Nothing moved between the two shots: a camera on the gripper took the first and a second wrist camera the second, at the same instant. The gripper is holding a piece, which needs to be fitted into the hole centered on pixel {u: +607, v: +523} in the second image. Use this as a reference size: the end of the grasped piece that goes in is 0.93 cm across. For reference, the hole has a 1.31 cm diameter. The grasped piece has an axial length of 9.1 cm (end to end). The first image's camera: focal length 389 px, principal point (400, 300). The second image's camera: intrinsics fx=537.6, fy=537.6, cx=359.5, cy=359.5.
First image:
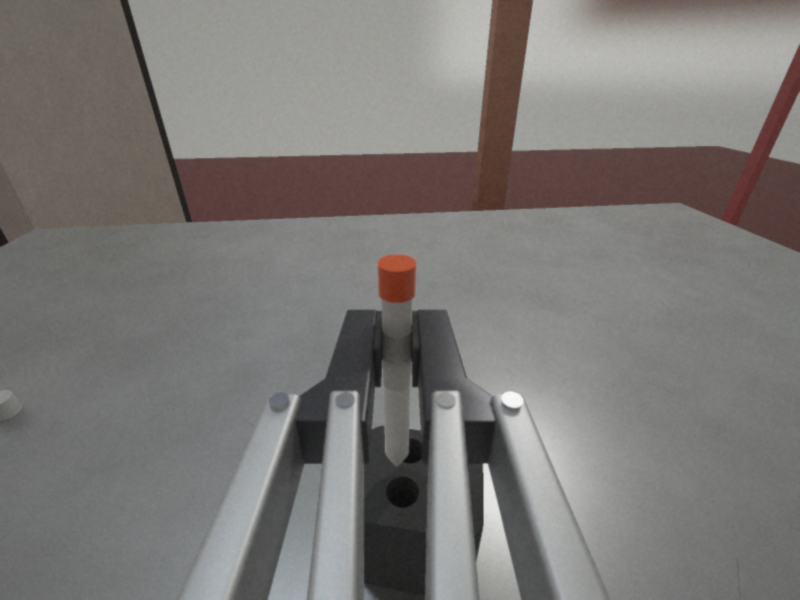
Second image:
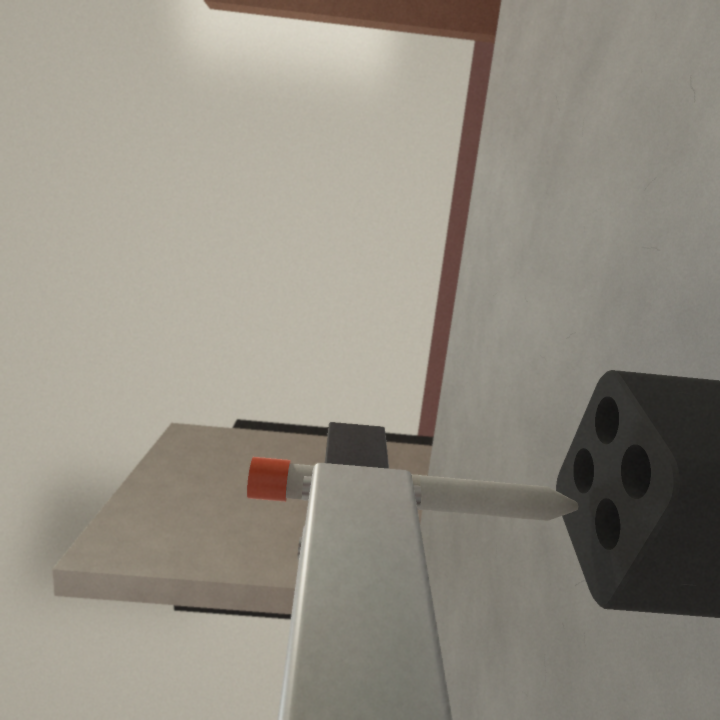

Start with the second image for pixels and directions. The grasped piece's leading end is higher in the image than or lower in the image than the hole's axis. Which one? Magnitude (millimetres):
3.9 mm higher

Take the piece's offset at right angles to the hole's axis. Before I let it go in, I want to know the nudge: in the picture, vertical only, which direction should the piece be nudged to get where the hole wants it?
Down

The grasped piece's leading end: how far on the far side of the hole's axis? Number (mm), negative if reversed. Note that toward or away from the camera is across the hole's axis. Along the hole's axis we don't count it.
+8.8

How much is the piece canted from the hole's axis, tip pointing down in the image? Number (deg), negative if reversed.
0

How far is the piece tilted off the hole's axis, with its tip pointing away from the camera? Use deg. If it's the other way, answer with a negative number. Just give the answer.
0

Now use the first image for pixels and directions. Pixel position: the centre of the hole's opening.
(402, 491)

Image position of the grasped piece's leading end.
(396, 463)

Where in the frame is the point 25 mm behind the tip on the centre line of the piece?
(396, 421)

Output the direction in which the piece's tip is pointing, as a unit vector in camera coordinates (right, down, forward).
[0.00, 0.85, 0.52]

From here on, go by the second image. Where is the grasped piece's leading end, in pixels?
(576, 506)

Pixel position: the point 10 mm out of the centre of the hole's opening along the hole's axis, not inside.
(569, 520)

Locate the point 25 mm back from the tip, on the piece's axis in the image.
(488, 498)

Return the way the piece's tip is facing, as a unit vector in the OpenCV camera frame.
[0.99, 0.10, 0.04]

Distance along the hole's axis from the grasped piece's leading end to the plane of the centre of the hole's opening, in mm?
4.1 mm

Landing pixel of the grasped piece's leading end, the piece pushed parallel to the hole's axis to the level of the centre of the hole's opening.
(590, 507)

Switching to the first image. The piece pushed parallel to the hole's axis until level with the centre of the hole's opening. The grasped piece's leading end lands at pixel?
(396, 470)
